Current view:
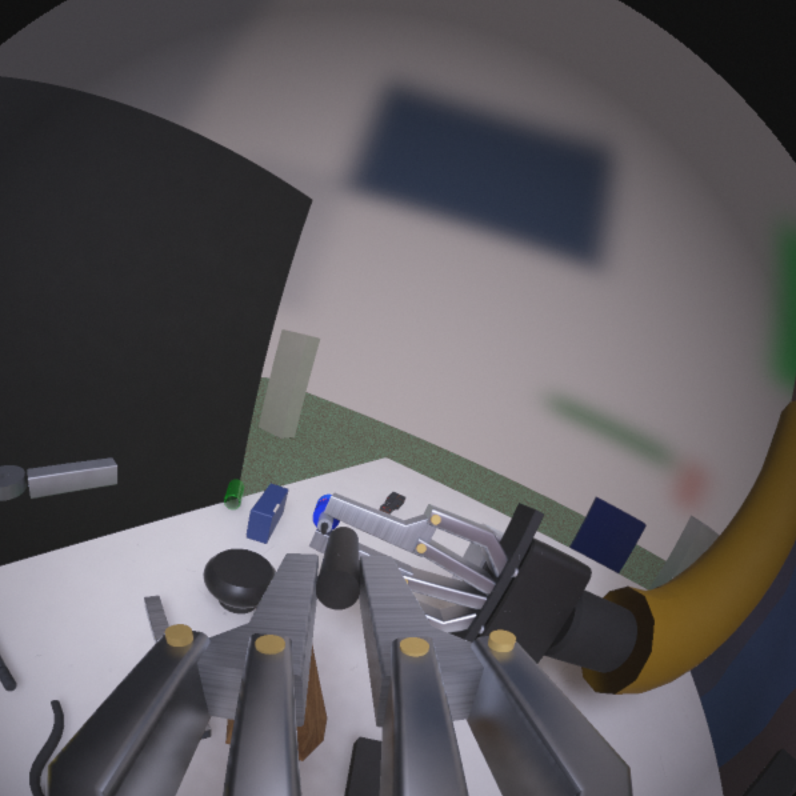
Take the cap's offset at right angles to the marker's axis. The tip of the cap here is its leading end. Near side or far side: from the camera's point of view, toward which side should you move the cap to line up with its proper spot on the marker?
Far side
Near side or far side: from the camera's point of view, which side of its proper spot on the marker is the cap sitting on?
Near side
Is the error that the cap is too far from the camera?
No
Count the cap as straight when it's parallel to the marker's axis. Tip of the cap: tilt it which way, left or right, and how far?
2° to the left
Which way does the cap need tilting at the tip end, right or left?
Left
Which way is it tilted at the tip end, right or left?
right
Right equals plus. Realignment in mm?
-8.4 mm
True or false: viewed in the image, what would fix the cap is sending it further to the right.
False
